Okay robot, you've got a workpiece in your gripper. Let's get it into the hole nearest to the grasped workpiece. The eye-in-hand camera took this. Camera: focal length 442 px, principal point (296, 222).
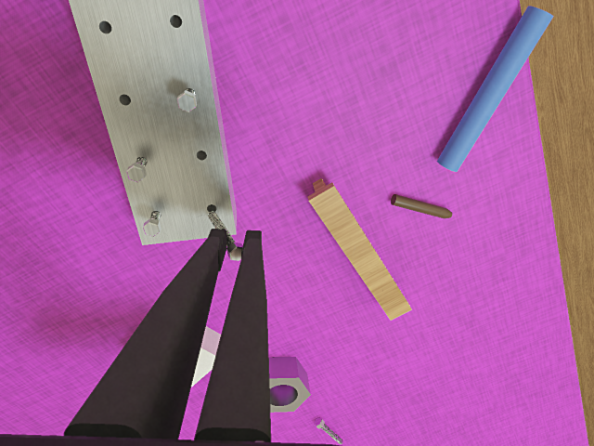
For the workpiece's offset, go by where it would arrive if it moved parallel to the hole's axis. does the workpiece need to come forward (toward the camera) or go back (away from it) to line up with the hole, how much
forward, 2.7 mm

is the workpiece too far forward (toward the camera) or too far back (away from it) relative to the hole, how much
too far back, 2.7 mm

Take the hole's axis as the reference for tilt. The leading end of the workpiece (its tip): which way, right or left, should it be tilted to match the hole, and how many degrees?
Right, 20°

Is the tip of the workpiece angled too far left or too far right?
Too far left
